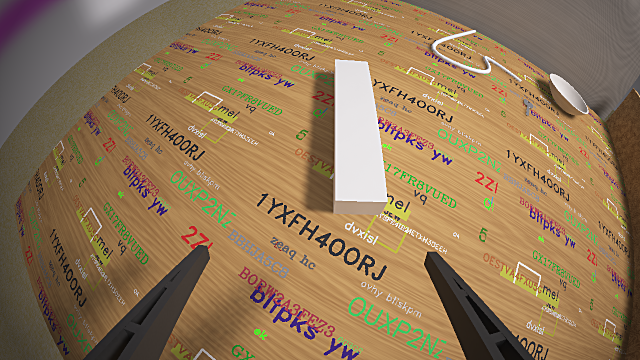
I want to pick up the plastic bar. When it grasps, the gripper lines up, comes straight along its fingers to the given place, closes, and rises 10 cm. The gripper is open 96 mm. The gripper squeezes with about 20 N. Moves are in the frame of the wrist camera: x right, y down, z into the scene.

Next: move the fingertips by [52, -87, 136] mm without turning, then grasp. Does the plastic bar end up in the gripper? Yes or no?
Yes

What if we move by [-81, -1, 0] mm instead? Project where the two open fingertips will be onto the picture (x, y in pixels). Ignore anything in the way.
[93, 233] and [239, 257]
